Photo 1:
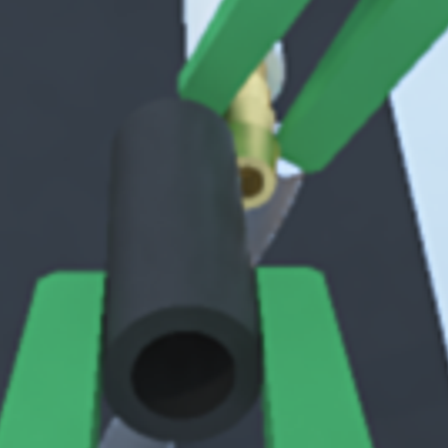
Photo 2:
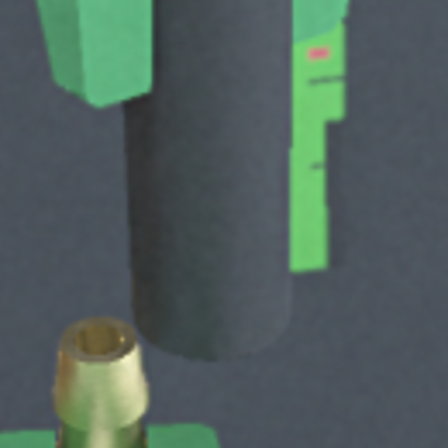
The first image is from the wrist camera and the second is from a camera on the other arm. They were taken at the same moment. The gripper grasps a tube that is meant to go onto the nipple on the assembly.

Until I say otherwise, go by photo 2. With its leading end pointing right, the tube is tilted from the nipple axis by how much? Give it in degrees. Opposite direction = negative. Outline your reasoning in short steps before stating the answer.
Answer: Leading end at (211, 312)
20 mm back along its center line: (207, 117)
If it were straight, that would be at (213, 116)
The difference has a component of 5.8 px left
At about 11.68 px/mm, that's 5.8 / 11.68 = 0.5 mm
Its tail end leans asin(0.5 / 20) = 1° that way, so its leading end points right
Final answer: 1

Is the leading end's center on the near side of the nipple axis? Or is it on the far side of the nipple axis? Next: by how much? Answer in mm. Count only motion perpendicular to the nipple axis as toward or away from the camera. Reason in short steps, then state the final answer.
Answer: Photo 2: leading end at (211, 312), nipple at (99, 339)
Photo 1: leading end at (173, 153), nipple at (246, 182)
Let g be the gap along the axis, d the offset away from photo 2's camera, and s the offset to the right in photo 2
s ≈ 10.3 mm
In photo 2 it looks 2.0 mm out along the axis: 0.8 g + 0.6 d - 0.03 s = 2.0
In photo 1 it looks -8.0 mm across the axis (right is positive): -0.65 d - 0.76 s = -8.0
Solving: g = 2.7 mm, d = 0.3 mm
Final answer: Far side, 0.3 mm

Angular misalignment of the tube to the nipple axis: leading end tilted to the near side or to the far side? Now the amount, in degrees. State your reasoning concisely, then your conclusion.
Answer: If it were straight, the tube would be seen about 54° from end-on
It's seen about 54° from end-on
Its tail end leans 54 - 54 = 0°
Final answer: 0 degrees

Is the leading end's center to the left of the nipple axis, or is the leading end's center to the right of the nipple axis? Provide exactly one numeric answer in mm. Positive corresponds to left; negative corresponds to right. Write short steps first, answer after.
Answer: Leading end at (211, 312), nipple at (99, 339)
Gap along the axis ≈ 2.6 mm
Pushed straight on, it lands at (211, 336)
Its miss has a component of 112.1 px right
Scale that way ≈ 10.94 px/mm
Offset = 112.1 / 10.94 = 10.2 mm
Final answer: -10.2
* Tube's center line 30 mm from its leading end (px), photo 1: (181, 318)
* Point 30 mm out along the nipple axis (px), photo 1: (261, 347)
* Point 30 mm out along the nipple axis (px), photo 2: (91, 40)
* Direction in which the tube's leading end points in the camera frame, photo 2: [0.02, 0.93, 0.38]
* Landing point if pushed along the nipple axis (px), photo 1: (173, 141)

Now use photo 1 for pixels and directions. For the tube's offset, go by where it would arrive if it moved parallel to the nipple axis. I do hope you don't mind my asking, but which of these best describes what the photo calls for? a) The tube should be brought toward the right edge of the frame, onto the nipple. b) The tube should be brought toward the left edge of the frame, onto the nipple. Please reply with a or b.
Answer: a

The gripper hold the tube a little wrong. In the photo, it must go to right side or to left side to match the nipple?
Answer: Right side
